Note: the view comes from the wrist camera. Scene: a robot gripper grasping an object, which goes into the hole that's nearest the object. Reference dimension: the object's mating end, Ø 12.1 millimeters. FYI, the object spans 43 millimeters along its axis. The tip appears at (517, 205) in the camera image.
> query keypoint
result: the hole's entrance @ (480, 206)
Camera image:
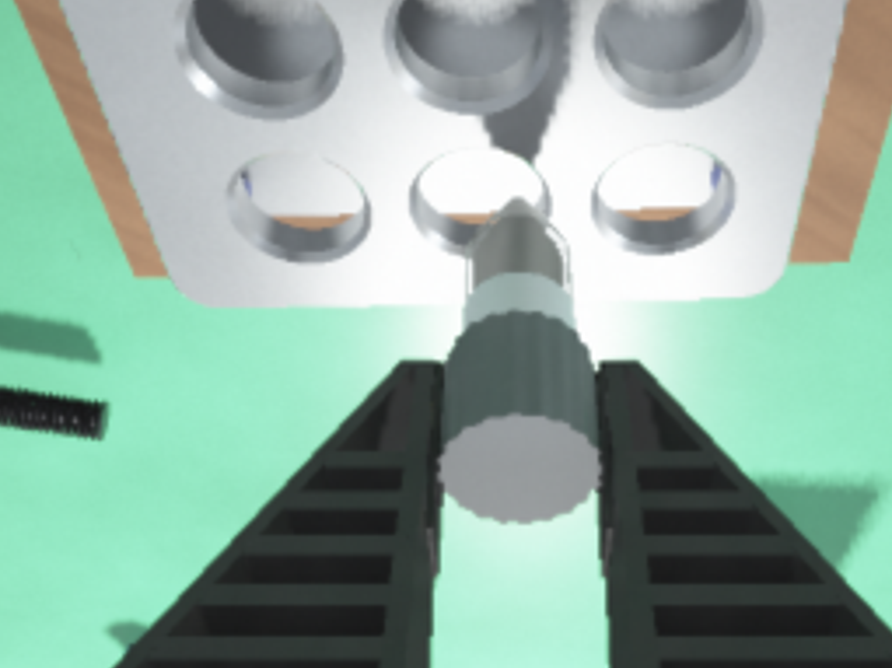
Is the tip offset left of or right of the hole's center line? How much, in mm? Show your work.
Tip at (517, 205), hole at (480, 206)
Gap along the axis ≈ 1.7 mm
Pushed straight in, it lands at (517, 196)
Its miss has a component of 37.5 px right
Scale that way ≈ 8.2 px/mm
Offset = 37.5 / 8.2 = 4.6 mm
Answer: 4.6 mm right
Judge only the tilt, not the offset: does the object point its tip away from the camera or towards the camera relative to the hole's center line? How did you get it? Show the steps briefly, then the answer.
If it were straight, the object would be seen about 41° from end-on
It's seen about 34° from end-on
Its tail end leans 41 - 34 = 7° towards the camera, so its tip points away from the camera
Answer: Away
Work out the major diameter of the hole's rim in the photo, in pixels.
129
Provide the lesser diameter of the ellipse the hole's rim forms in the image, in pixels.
99
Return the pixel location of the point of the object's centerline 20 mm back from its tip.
(518, 311)
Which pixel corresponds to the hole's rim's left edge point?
(415, 205)
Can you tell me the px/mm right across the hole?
8.2
